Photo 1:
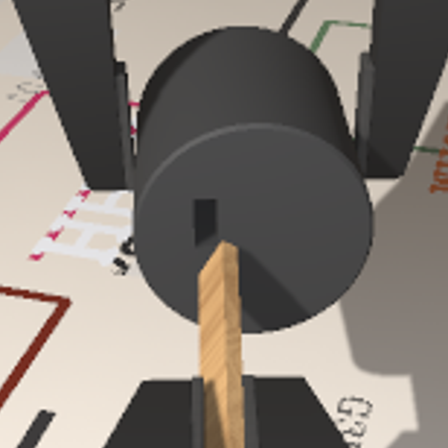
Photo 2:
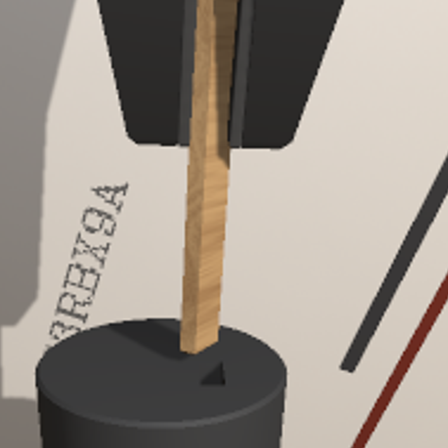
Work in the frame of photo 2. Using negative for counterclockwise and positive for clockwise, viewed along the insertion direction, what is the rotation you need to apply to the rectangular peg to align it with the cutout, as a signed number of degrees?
-31°
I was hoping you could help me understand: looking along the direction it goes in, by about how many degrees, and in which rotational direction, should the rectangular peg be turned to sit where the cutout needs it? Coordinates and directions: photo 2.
31° counterclockwise
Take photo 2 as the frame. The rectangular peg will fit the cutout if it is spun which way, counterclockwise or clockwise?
counterclockwise
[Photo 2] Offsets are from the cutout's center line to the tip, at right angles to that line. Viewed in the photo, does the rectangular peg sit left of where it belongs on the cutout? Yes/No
Yes
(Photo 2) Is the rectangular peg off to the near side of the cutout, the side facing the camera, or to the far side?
far
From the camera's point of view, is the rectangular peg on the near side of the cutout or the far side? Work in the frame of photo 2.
The far side.
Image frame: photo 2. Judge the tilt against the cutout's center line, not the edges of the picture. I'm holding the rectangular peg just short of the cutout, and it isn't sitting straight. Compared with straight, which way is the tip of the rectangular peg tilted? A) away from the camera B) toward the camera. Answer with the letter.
B
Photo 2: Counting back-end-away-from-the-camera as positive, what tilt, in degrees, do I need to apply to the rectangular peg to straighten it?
-5 degrees
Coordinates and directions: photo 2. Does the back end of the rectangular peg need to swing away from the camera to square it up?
No
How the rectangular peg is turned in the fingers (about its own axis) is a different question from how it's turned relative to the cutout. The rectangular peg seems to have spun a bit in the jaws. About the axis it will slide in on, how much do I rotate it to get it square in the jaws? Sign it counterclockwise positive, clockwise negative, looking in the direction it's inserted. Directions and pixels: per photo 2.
31°
